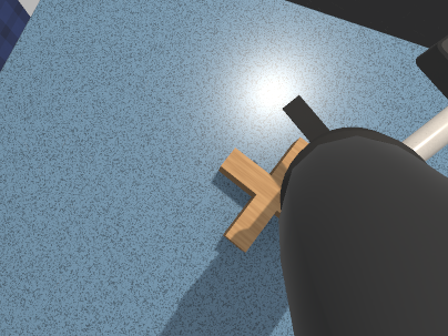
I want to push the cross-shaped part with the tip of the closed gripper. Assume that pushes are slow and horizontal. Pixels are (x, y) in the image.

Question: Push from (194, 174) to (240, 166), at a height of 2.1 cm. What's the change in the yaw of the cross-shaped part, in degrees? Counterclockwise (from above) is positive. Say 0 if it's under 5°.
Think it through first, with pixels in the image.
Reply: In the image, it goes mostly right.
The center of mass is at (270, 194).
The push's line passes above the center of mass.
Pushing right, above the center of mass, turns it clockwise.
Answer: -15
